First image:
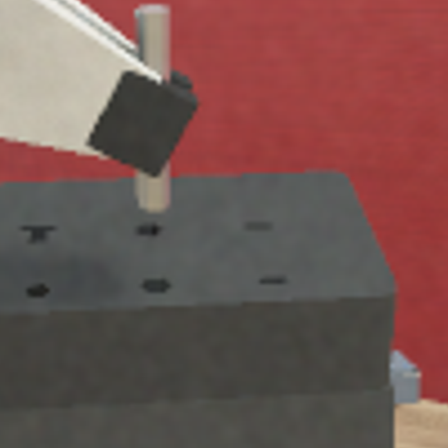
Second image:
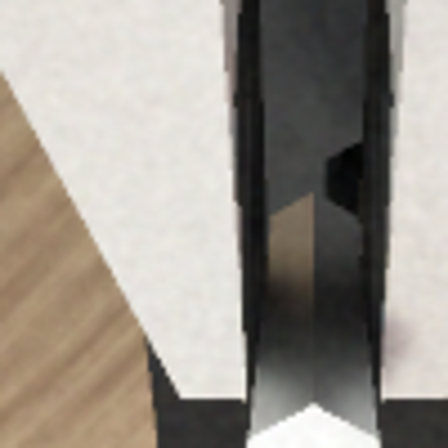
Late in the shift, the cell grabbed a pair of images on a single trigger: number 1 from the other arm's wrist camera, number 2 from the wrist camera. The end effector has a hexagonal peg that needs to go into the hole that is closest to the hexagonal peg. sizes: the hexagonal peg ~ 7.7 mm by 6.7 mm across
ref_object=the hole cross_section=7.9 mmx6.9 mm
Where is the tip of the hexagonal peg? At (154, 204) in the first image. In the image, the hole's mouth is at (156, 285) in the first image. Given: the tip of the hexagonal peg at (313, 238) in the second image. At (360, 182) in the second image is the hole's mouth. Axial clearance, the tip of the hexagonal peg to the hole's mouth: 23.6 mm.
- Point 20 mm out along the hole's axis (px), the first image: (156, 213)
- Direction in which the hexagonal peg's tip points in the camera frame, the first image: [-0.01, 0.93, 0.36]
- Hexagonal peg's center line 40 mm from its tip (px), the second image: (313, 424)
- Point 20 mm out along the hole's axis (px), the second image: (343, 235)
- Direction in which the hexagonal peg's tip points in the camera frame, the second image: [0.00, -0.31, 0.95]
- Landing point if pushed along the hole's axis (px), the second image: (337, 175)
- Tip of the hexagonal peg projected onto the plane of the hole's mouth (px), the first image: (154, 290)

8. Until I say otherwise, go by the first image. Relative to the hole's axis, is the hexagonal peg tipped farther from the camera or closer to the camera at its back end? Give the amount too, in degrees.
Farther, 5.5°

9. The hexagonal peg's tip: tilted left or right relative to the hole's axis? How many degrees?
Right, 0.1°

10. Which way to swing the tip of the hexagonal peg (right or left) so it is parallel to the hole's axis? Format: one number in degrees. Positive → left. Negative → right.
0.1

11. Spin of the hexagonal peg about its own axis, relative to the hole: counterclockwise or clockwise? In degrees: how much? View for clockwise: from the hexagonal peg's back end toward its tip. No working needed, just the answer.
Counterclockwise, 0.1°

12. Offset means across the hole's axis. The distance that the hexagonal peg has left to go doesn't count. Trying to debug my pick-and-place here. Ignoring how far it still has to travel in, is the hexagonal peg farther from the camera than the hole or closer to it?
Closer

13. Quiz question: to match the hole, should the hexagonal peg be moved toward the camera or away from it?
Away from it

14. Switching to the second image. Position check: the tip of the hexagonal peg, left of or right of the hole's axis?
Left

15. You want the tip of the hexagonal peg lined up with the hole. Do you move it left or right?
Right

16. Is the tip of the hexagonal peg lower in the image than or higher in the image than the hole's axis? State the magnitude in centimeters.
Higher, 0.1 cm
